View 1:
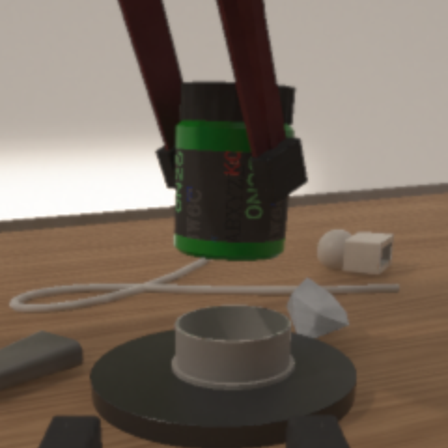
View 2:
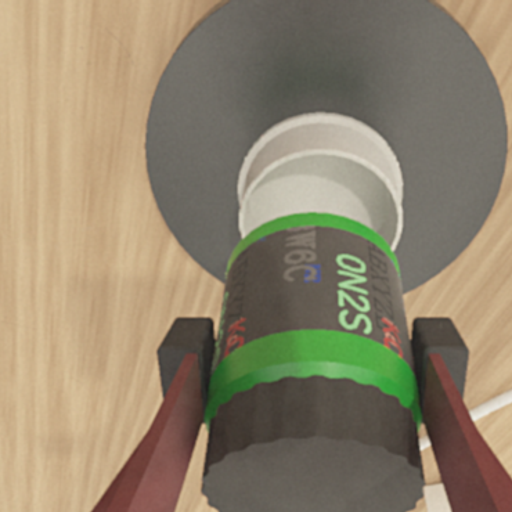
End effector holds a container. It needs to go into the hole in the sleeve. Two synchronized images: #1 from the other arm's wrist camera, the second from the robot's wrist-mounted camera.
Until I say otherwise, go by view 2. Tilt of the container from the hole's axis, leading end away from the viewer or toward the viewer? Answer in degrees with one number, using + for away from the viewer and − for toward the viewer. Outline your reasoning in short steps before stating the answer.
If it were straight, the container would be seen about 38° from end-on
It's seen about 43° from end-on
Its back end leans 43 - 38 = 5° away from the viewer, so its leading end points toward the viewer
=> -5
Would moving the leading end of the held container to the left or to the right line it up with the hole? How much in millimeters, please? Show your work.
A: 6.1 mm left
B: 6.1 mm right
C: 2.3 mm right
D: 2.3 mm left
Leading end at (312, 276), hole at (320, 226)
Gap along the axis ≈ 29.9 mm
Pushed straight in, it lands at (312, 213)
Its miss has a component of 7.7 px to the left
Scale that way ≈ 3.39 px/mm
Offset = 7.7 / 3.39 = 2.3 mm
=> C
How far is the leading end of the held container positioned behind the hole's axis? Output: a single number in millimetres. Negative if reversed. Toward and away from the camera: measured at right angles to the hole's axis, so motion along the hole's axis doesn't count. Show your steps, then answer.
View 2: leading end at (312, 276), hole at (320, 226)
View 1: leading end at (228, 252), hole at (232, 321)
Let g be the gap along the axis, d the offset away from view 2's camera, and s the offset to the right in view 2
s ≈ -2.3 mm
In view 2 it looks 12.4 mm out along the axis: 0.55 g + 0.84 d + 0.01 s = 12.4
In view 1 it looks 26.9 mm out along the axis: 0.95 g + 0.22 d + 0.22 s = 26.9
Solving: g = 30.0 mm, d = -4.8 mm
=> -4.8
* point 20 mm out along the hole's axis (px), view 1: (233, 274)
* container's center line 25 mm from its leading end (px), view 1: (232, 184)
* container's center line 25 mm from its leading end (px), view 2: (313, 353)
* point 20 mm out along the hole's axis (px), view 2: (321, 267)
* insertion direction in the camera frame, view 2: [0.00, -0.69, 0.72]
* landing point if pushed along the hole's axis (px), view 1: (228, 325)
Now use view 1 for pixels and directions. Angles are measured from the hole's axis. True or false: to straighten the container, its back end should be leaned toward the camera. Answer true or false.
true
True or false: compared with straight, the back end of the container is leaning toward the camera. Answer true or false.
false
